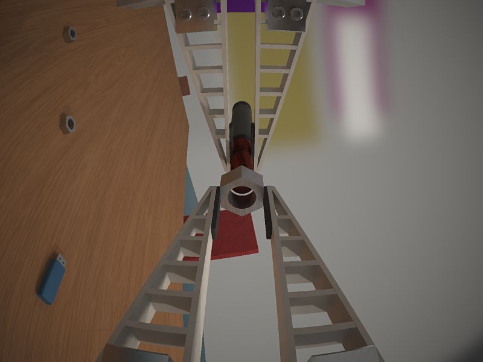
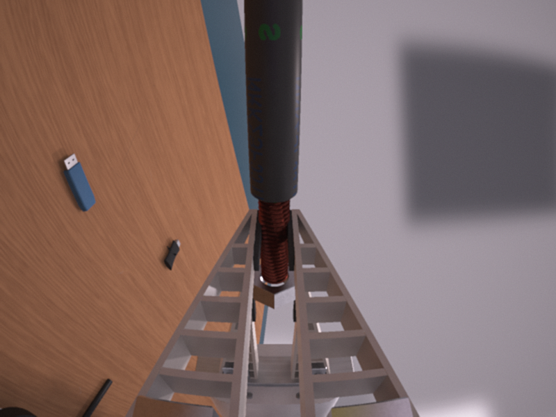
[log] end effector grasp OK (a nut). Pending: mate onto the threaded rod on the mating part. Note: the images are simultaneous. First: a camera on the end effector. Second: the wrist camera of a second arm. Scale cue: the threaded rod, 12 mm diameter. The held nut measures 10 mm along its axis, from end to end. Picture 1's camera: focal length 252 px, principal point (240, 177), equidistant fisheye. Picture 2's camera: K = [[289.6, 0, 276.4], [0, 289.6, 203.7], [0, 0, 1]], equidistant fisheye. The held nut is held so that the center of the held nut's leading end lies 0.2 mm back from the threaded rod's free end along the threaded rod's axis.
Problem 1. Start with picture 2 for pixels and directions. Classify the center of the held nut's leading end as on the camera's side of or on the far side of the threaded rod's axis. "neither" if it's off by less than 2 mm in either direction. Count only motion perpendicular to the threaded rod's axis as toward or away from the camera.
neither
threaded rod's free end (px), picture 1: (242, 184)
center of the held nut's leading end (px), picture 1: (242, 184)
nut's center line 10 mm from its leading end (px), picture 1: (241, 197)
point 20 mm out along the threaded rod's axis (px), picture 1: (242, 211)
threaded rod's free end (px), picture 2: (274, 275)
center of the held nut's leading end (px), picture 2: (274, 275)
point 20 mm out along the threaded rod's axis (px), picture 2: (274, 302)
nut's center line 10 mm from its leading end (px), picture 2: (274, 290)
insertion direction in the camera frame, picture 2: [0.00, -0.84, -0.54]
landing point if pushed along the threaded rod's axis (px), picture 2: (274, 275)
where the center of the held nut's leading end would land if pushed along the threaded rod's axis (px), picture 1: (242, 184)
